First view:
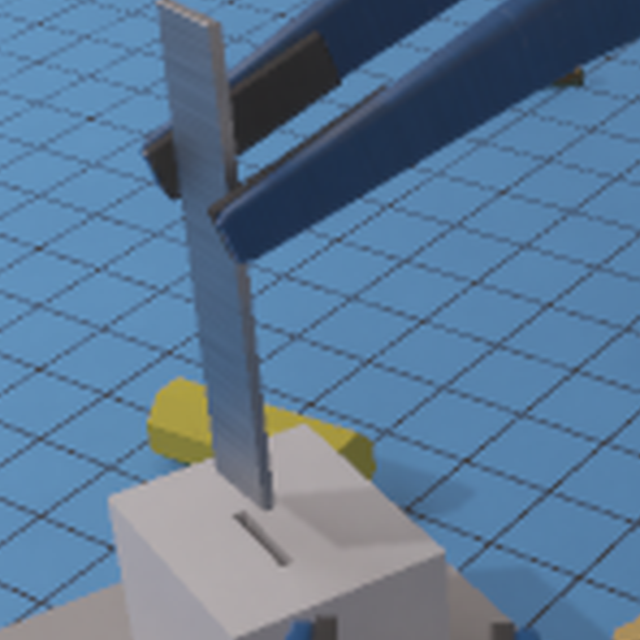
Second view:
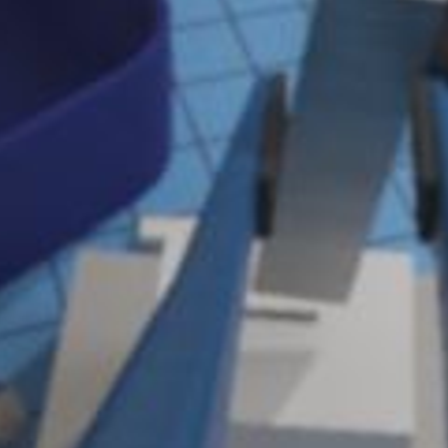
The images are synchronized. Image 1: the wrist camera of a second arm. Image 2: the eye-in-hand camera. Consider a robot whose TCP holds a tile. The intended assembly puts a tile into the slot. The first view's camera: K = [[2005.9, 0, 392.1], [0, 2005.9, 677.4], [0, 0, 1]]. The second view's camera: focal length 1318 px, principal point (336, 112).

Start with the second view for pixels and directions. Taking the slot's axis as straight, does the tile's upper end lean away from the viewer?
no
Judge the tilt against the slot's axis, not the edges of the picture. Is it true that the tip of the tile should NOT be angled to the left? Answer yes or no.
yes
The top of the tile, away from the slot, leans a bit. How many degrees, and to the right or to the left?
6° to the right
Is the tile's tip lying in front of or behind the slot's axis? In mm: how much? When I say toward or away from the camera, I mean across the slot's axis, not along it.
0 mm
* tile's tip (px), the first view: (245, 490)
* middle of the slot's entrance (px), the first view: (262, 538)
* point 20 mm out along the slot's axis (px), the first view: (250, 437)
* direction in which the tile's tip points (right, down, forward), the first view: [0.06, 0.83, 0.55]
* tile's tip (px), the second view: (298, 294)
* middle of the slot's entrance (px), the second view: (269, 314)
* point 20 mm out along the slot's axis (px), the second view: (273, 247)
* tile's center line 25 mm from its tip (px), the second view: (321, 214)
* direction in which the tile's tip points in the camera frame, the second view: [-0.17, 0.64, 0.75]
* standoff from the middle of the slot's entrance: 7 mm
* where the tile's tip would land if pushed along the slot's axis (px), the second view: (296, 316)
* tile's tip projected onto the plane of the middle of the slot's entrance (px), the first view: (249, 523)
